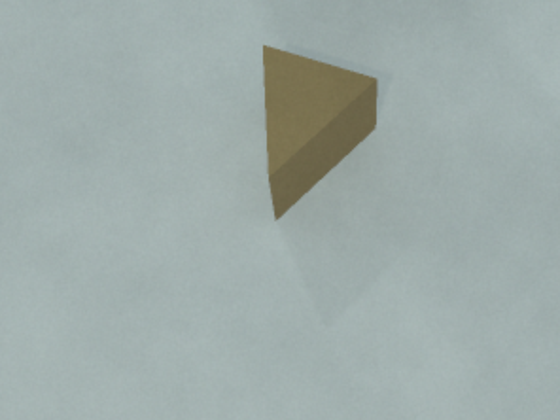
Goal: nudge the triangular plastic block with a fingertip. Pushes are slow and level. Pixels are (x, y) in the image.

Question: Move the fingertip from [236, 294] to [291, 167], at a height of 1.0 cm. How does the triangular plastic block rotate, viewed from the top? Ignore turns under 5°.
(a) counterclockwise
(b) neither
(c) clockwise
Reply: b
